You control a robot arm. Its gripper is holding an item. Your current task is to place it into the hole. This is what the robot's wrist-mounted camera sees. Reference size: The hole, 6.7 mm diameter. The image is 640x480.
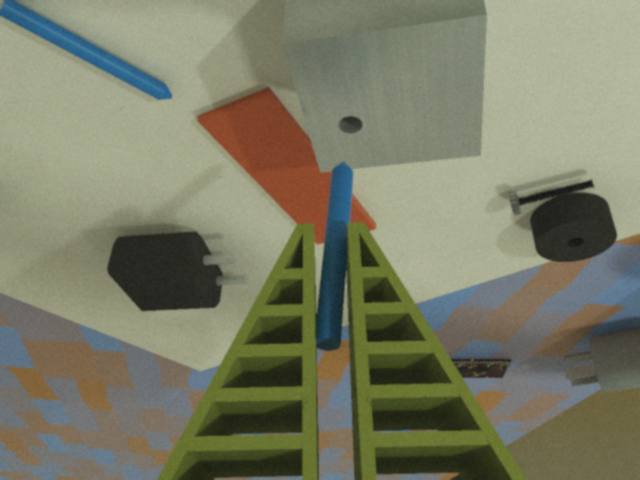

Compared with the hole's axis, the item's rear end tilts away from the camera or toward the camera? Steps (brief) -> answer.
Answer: If it were straight, the item would be seen about 50° from end-on
It's seen about 46° from end-on
Its rear end leans 50 - 46 = 4° toward the camera, so its tip points away from the camera
Final answer: Toward

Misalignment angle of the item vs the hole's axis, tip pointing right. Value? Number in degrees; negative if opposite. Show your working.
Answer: Tip at (343, 163)
50 mm back along its center line: (328, 331)
If it were straight, that would be at (342, 339)
The difference has a component of 13.7 px left
At about 4.64 px/mm, that's 13.7 / 4.64 = 3.0 mm
Its rear end leans asin(3.0 / 50) = 3° that way, so its tip points right
Final answer: 3

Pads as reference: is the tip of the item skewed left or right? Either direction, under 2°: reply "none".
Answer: Right

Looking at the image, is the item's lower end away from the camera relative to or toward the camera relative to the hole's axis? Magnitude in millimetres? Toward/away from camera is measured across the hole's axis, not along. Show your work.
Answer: Tip at (343, 163), hole at (350, 124)
Gap along the axis ≈ 14.0 mm
Pushed straight in, it lands at (343, 124)
Its miss has a component of 0.6 px toward the camera
Scale that way ≈ 2.56 px/mm
Offset = 0.6 / 2.56 = 0.2 mm
Final answer: Toward, 0.2 mm
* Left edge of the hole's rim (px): (338, 124)
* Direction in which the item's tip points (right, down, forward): [0.09, -0.80, 0.60]
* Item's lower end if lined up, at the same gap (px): (350, 163)
